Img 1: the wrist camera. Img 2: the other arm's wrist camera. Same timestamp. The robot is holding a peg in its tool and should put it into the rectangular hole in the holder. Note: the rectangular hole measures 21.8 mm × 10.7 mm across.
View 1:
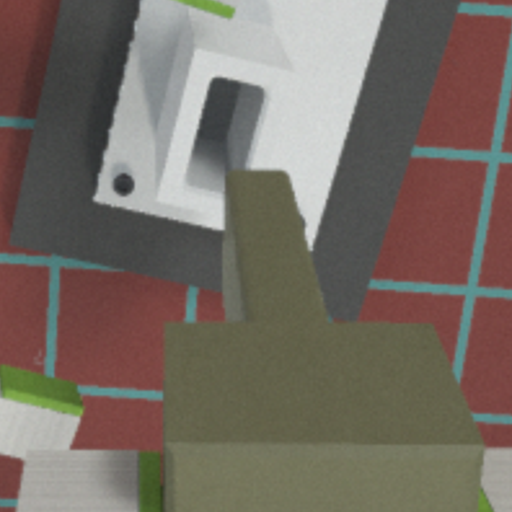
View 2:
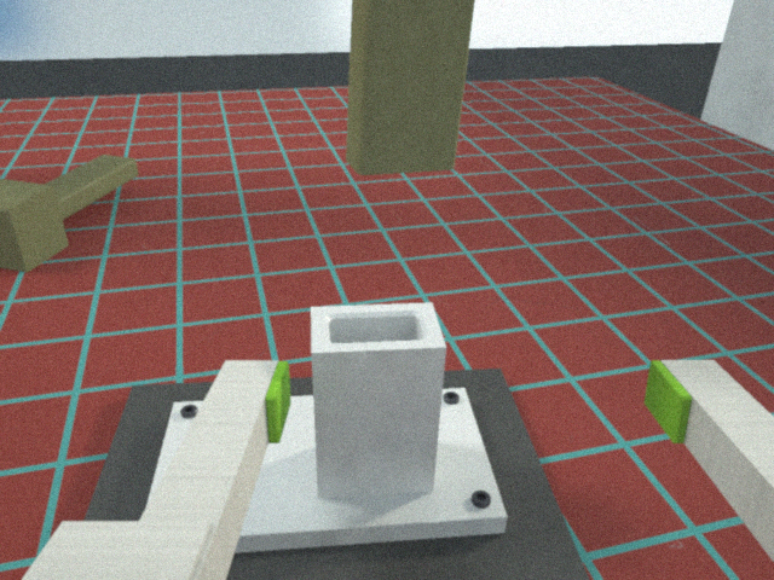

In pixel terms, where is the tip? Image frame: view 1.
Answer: (255, 232)
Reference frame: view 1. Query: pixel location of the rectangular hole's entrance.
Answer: (224, 138)
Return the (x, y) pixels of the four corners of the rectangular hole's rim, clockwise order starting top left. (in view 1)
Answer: (211, 75), (267, 88), (237, 198), (182, 185)
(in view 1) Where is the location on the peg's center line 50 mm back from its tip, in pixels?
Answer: (279, 371)
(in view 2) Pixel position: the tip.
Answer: (400, 163)
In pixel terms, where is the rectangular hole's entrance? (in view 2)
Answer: (375, 326)
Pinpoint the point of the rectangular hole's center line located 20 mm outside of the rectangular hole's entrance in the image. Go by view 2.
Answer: (377, 250)
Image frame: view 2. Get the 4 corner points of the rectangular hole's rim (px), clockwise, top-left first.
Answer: (328, 315), (418, 312), (425, 337), (329, 341)
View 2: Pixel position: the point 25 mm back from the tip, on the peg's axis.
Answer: (410, 39)
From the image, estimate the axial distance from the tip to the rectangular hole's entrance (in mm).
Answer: 38 mm
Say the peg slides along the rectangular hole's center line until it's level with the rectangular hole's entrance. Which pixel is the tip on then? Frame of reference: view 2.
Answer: (394, 315)
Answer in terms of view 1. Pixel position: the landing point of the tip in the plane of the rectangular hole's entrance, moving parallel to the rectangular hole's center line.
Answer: (240, 168)
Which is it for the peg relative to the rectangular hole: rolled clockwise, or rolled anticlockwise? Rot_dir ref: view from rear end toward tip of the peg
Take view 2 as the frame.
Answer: Anticlockwise
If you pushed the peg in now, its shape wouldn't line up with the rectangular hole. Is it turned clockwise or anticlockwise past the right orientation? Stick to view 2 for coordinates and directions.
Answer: It's turned anticlockwise past it.
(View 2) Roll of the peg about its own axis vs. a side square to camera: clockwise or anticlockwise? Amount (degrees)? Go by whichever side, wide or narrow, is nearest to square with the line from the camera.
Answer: Anticlockwise, 22 degrees
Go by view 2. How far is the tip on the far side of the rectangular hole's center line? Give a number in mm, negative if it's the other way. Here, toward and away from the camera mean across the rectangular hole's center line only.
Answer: 5
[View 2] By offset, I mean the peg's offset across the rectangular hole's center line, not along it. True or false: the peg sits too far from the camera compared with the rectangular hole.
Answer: True
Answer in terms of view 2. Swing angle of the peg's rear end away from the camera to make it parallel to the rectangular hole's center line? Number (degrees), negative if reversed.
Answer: 0
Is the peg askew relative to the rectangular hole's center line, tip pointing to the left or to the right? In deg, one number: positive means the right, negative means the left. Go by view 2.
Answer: -2
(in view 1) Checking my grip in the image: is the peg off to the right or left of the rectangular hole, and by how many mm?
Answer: Right, 2 mm
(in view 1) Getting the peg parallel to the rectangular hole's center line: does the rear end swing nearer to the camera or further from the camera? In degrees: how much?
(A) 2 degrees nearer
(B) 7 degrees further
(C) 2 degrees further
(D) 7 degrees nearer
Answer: A
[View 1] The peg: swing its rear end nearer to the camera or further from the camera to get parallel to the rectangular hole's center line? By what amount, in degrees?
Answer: Nearer, 2 degrees
